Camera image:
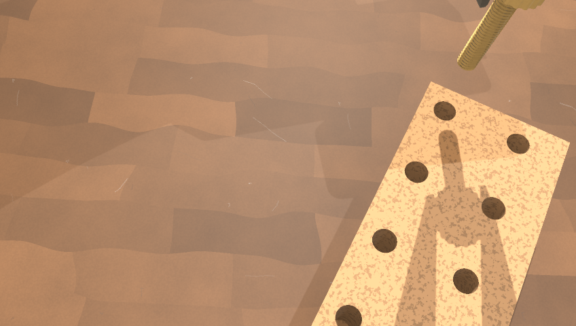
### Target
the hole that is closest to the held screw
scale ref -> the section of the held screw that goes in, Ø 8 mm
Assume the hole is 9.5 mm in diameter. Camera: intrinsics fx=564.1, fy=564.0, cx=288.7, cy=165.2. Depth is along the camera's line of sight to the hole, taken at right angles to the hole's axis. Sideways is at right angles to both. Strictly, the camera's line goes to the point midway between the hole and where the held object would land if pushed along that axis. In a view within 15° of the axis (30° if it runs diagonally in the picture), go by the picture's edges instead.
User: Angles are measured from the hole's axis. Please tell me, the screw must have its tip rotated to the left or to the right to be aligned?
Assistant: To the right.

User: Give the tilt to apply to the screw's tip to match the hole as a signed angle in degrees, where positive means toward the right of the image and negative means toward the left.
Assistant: +4°

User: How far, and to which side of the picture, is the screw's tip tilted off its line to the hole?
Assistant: 4° to the left

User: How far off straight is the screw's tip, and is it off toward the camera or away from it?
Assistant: 4°, toward the camera

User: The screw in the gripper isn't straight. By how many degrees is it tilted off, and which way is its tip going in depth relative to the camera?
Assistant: 4°, tip toward the camera

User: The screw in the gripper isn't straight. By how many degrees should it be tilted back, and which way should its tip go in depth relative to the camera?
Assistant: 4°, tip away from the camera

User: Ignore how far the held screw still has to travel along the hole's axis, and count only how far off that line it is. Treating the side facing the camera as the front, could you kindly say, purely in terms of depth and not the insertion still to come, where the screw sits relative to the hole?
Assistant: Behind it

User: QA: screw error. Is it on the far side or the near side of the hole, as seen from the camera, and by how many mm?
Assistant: Far side, 6.2 mm
